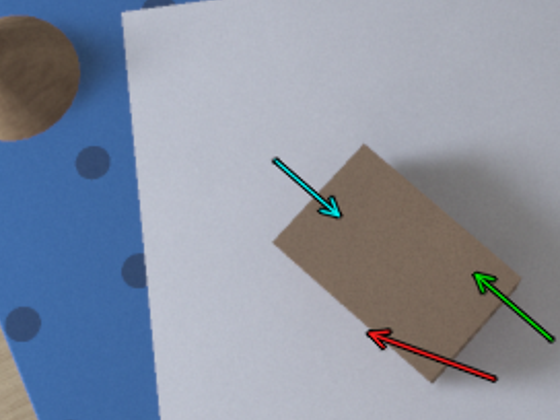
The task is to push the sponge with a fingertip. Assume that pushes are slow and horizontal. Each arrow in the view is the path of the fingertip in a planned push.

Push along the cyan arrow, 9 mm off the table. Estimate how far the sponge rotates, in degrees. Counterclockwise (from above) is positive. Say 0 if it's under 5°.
0
